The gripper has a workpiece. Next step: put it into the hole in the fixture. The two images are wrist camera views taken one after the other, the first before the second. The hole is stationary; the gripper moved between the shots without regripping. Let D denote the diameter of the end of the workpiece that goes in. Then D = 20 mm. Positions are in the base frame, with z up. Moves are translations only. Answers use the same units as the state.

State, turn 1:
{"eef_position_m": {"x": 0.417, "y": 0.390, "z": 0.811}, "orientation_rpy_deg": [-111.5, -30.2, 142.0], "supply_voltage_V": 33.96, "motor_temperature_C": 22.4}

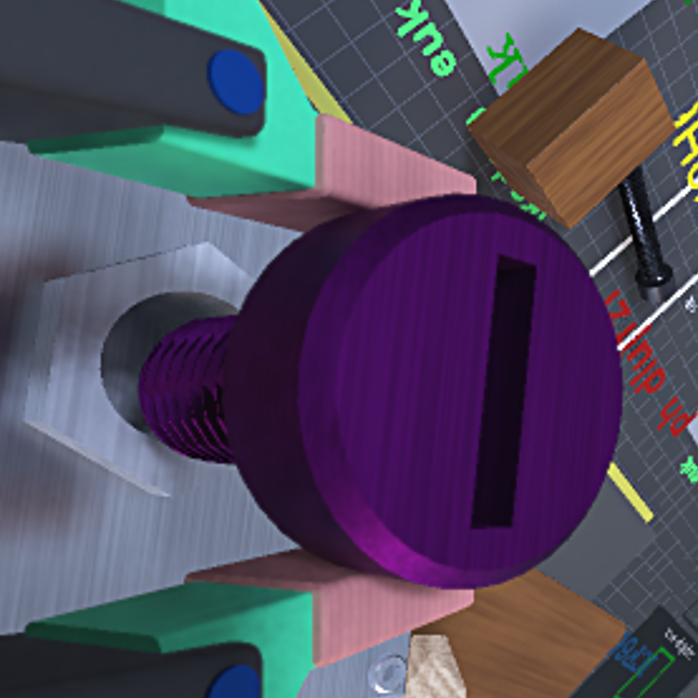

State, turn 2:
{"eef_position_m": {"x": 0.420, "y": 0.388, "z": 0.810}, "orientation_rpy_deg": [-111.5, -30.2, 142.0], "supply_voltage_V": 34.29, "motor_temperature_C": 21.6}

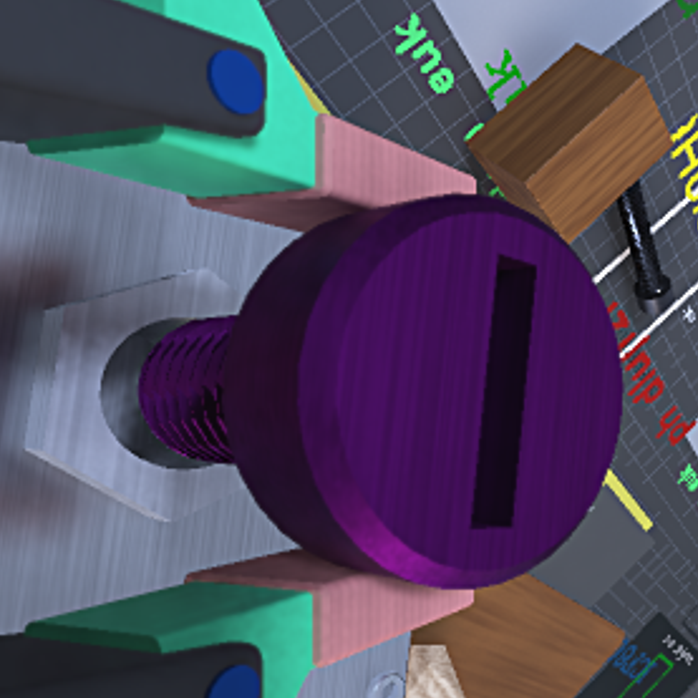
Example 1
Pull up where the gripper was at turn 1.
{"x": 0.417, "y": 0.390, "z": 0.811}
